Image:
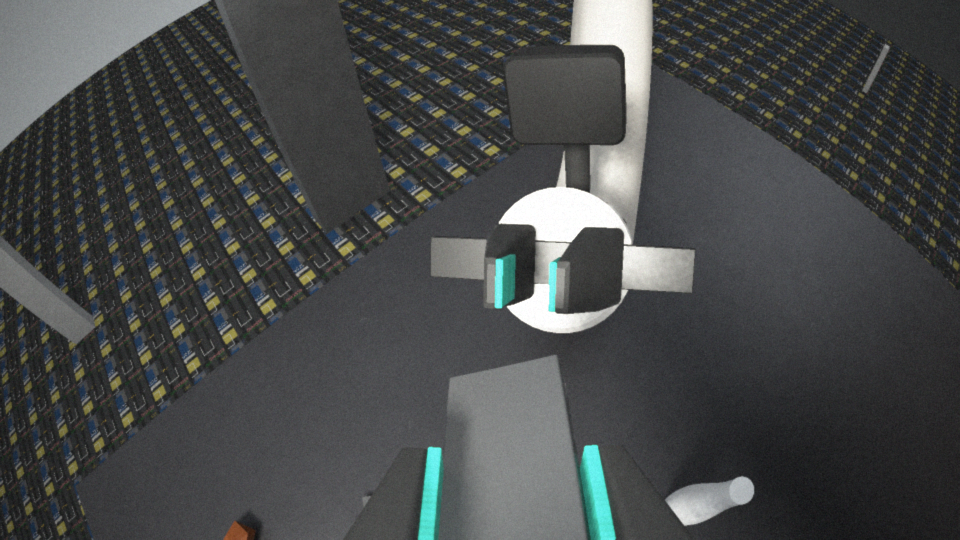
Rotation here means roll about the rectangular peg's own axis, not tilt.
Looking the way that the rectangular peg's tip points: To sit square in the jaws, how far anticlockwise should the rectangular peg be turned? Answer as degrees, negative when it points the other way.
-16.4

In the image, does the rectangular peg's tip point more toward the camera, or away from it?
Away
